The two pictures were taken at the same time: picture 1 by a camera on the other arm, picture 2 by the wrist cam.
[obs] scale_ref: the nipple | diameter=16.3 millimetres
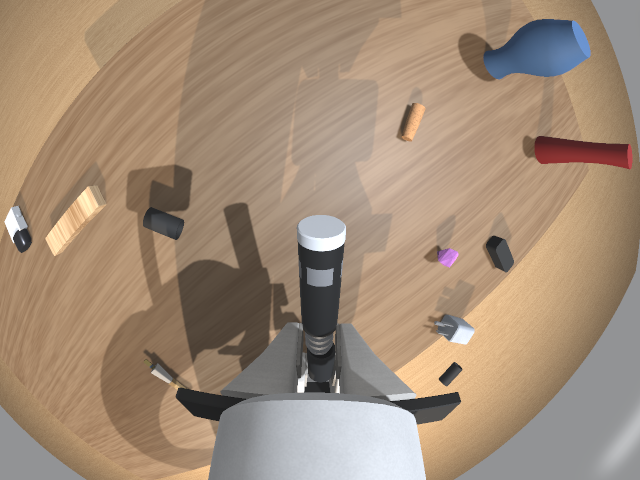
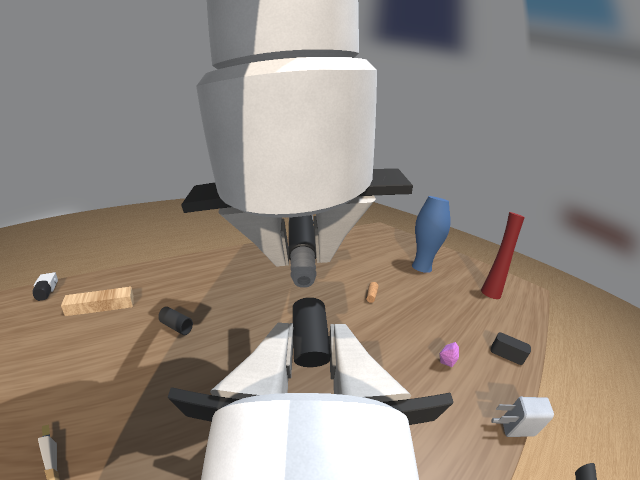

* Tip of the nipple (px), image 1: (319, 346)
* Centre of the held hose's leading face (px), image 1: (321, 348)
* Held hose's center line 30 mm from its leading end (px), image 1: (320, 368)
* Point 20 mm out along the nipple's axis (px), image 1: (318, 362)
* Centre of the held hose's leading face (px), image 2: (308, 307)
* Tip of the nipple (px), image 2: (303, 280)
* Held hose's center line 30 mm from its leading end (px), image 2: (312, 352)
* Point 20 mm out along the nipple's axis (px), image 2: (305, 307)
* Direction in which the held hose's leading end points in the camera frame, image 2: [-0.10, -0.64, 0.76]
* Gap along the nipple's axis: 14.1 mm
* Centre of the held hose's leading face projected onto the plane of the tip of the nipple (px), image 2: (307, 289)
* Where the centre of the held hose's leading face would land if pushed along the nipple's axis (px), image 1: (321, 336)
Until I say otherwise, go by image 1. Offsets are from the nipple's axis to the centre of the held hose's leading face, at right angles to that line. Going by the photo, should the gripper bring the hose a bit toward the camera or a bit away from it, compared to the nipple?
A bit toward the camera, 8.1 mm.
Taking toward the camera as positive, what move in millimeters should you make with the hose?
8.1 mm
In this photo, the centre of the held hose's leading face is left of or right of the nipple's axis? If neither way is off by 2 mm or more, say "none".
none
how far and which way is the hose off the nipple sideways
1.4 mm right
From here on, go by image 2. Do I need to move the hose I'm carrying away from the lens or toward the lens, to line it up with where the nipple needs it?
I need to move it toward the lens.
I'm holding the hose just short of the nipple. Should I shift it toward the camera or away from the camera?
I should shift it toward the camera.
